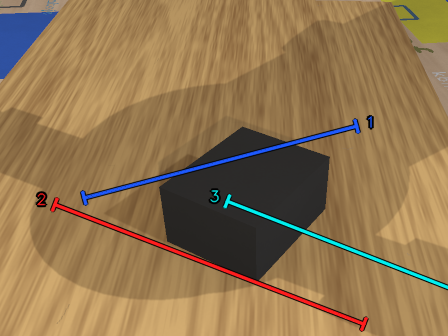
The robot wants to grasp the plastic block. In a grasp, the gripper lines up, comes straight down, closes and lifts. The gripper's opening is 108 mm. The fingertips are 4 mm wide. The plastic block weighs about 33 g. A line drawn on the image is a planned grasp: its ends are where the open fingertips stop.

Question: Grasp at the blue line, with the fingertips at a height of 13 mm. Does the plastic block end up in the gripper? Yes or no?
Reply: No
